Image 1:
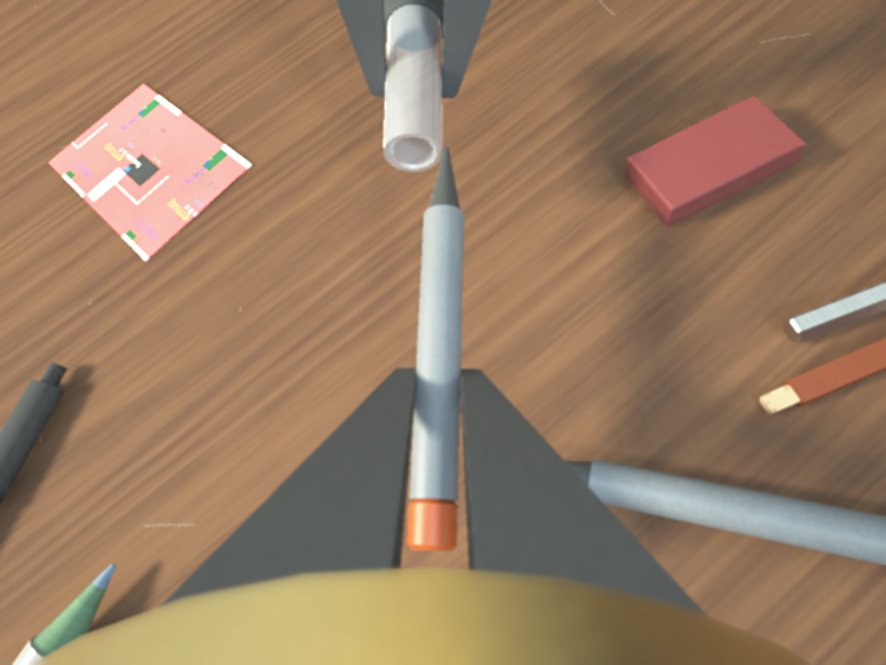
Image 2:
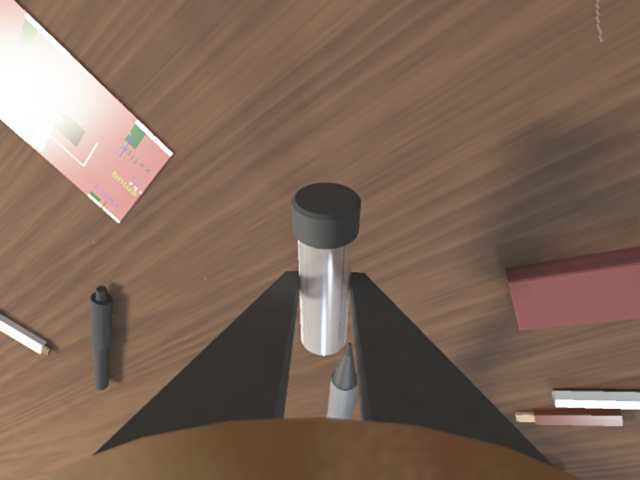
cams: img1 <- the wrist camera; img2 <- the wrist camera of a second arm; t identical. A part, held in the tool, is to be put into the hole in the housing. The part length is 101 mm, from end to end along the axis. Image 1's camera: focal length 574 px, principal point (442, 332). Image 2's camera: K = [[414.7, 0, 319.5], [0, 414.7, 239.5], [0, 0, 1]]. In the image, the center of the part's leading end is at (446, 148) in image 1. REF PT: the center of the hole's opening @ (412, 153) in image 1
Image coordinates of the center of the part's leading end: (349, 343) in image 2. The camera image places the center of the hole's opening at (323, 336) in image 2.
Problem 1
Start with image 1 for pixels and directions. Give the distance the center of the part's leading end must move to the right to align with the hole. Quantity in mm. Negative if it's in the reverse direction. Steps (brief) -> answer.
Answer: Leading end at (446, 148), hole at (412, 153)
Gap along the axis ≈ 0.2 mm
Pushed straight in, it lands at (446, 147)
Its miss has a component of 33.7 px to the right
Scale that way ≈ 3.7 px/mm
Offset = 33.7 / 3.7 = 9.1 mm
=> -9.1
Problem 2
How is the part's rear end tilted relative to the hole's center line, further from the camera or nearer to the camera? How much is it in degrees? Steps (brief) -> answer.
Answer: If it were straight, the part would be seen about 51° from end-on
It's seen about 53° from end-on
Its rear end leans 53 - 51 = 2° further from the camera, so its leading end points nearer to the camera
=> Further, 2°
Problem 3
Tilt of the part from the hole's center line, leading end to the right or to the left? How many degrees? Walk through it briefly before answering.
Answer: Leading end at (446, 148)
50 mm back along its center line: (440, 322)
If it were straight, that would be at (448, 320)
The difference has a component of 8.2 px to the left
At about 4.2 px/mm, that's 8.2 / 4.2 = 2.0 mm
Its rear end leans asin(2.0 / 50) = 2° that way, so its leading end points to the right
=> Right, 2°
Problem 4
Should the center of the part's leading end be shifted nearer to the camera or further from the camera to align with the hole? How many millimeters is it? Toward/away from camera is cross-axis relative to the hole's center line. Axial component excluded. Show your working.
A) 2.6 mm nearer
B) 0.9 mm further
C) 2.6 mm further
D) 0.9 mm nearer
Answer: Image 1: leading end at (446, 148), hole at (412, 153)
Image 2: leading end at (349, 343), hole at (323, 336)
Let g be the gap along the axis, d the offset away from image 1's camera, and s the offset to the right in image 1
s ≈ 9.1 mm
In image 1 it looks -1.7 mm out along the axis: 0.79 g + 0.62 d - 0.02 s = -1.7
In image 2 it looks 2.2 mm out along the axis: 0.65 g - 0.76 d + 0.02 s = 2.2
Solving: g = 0.1 mm, d = -2.6 mm
=> C
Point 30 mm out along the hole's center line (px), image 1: (411, 250)
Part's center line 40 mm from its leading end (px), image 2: (341, 405)
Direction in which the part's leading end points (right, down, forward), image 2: [0.04, -0.79, -0.62]
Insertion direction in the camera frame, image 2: [0.01, -0.80, -0.60]
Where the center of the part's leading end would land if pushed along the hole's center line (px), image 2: (349, 343)
